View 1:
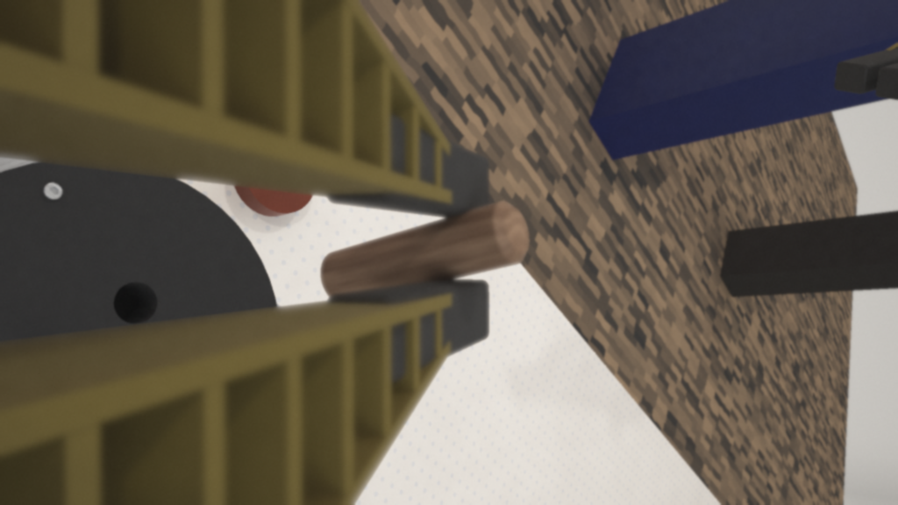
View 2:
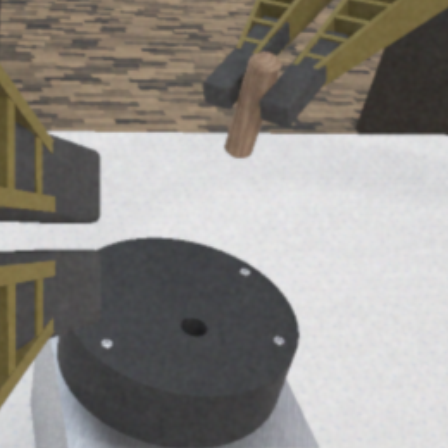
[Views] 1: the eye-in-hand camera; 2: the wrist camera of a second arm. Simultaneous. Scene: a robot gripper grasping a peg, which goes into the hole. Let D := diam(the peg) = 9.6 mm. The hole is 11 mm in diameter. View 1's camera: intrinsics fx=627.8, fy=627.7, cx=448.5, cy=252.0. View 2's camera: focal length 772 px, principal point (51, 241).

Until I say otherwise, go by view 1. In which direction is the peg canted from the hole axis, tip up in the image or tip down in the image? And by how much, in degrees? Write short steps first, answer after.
Tip at (335, 279)
30 mm back along its center line: (477, 241)
If it were straight, that would be at (461, 263)
The difference has a component of 21.1 px up in the image
At about 6.73 px/mm, that's 21.1 / 6.73 = 3.1 mm
Its tail end leans asin(3.1 / 30) = 6° that way, so its tip points down in the image
Answer: 6 deg down
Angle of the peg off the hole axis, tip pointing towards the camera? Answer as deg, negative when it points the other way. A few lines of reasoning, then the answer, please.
If it were straight, the peg would be seen about 37° from end-on
It's seen about 47° from end-on
Its tail end leans 47 - 37 = 10° farther from the camera, so its tip points closer to the camera
Answer: 10
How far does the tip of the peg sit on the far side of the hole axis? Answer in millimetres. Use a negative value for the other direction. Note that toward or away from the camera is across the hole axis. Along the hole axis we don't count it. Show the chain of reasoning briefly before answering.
View 1: tip at (335, 279), hole at (136, 302)
View 2: tip at (237, 151), hole at (193, 327)
Let g be the gap along the axis, d the offset away from view 1's camera, and s the offset downward in view 1
s ≈ 0.0 mm
In view 1 it looks 31.8 mm out along the axis: 0.36 g + 0.93 d = 31.8
In view 2 it looks 60.4 mm out along the axis: 0.76 g - 0.61 d + 0.23 s = 60.4
Solving: g = 81.6 mm, d = 2.6 mm
Answer: 2.6
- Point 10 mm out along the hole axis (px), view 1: (151, 300)
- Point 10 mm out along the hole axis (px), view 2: (198, 308)
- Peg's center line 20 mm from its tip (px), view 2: (252, 103)
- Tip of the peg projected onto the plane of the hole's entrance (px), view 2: (190, 330)
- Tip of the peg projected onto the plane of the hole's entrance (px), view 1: (147, 301)
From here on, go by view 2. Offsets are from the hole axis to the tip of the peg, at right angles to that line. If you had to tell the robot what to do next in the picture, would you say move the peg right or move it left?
I'd say move it right.
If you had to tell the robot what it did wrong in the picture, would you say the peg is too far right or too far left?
I'd say it's too far left.
